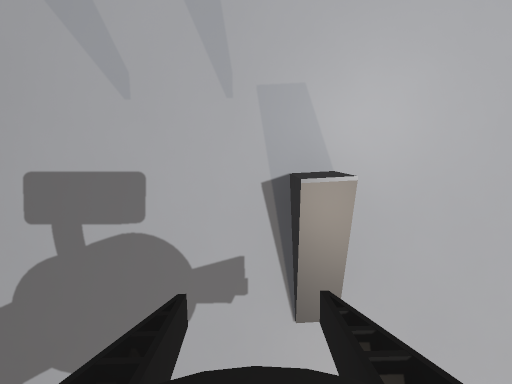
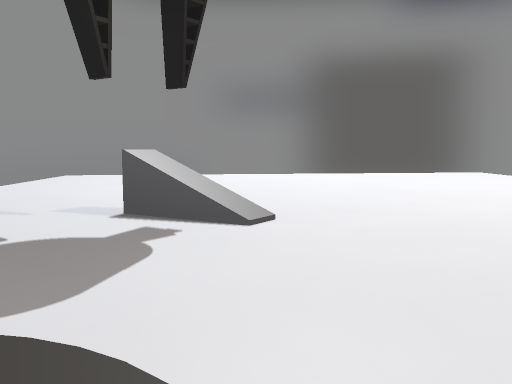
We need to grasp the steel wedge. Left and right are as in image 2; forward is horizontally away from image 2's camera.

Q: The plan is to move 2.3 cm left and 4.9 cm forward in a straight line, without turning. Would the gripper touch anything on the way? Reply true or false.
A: false
